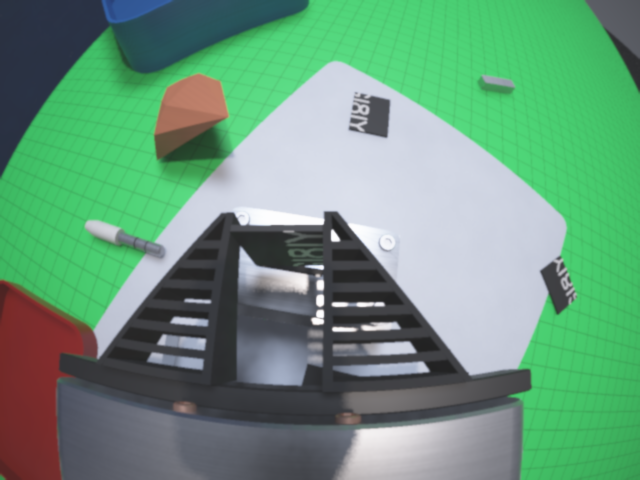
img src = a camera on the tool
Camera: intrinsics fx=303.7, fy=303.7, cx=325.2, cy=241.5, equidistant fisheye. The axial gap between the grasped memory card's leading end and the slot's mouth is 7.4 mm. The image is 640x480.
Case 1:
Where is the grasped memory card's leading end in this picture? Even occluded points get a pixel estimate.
(289,263)
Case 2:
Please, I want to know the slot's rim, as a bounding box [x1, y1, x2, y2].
[256, 258, 323, 277]
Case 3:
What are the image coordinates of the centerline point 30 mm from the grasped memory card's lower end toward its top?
(276,230)
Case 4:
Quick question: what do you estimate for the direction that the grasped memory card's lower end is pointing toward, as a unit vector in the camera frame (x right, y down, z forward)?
[0.00, 0.34, 0.94]
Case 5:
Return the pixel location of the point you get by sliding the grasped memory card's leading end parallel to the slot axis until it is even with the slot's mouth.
(290,267)
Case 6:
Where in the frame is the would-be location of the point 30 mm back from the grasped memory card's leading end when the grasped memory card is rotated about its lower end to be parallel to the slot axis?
(284,238)
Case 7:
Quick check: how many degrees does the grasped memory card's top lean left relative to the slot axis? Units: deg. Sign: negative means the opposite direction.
4
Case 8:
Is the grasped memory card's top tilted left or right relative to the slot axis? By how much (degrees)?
Left, 4 degrees
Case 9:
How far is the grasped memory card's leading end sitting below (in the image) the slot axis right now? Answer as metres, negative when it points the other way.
-0.0002
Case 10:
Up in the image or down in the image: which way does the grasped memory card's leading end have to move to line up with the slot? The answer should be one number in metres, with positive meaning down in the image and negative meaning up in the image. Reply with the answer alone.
0.0002
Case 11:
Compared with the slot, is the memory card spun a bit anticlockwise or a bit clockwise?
anticlockwise
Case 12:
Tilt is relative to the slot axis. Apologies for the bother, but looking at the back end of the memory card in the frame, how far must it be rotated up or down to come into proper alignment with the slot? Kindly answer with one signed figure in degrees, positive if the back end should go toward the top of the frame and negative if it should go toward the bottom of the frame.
-4°
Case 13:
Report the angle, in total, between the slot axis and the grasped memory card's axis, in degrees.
5 degrees
